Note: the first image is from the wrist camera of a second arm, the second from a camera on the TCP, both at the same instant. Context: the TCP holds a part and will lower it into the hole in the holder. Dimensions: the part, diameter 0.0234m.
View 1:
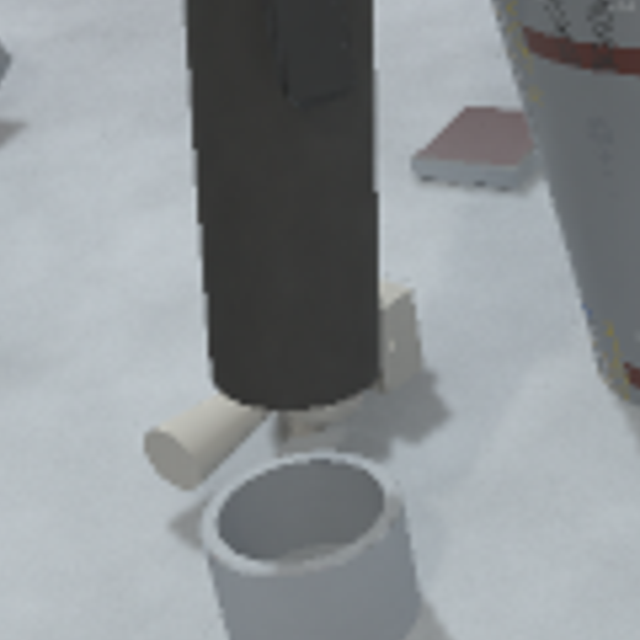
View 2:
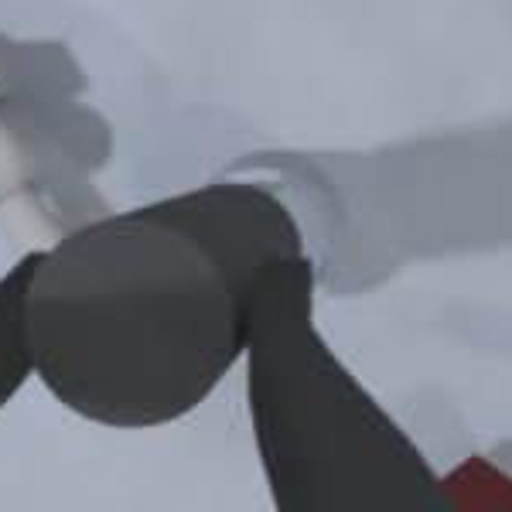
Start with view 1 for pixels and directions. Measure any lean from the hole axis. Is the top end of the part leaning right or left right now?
Right
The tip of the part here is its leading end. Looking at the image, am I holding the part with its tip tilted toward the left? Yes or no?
Yes
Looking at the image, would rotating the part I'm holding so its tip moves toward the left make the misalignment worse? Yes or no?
Yes
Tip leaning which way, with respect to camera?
Toward the camera.
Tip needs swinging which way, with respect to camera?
Away from the camera.
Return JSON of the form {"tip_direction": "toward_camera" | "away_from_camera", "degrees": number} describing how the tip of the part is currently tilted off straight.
{"tip_direction": "toward_camera", "degrees": 3}
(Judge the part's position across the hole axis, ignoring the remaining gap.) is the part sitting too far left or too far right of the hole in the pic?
too far right
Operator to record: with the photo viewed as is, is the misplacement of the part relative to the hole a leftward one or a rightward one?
Rightward
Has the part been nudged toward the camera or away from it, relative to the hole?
Away from it
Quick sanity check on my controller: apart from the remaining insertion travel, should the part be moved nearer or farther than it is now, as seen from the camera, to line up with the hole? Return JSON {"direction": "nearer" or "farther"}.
{"direction": "nearer"}
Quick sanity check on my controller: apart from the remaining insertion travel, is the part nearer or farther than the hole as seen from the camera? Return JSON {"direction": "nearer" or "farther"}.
{"direction": "farther"}
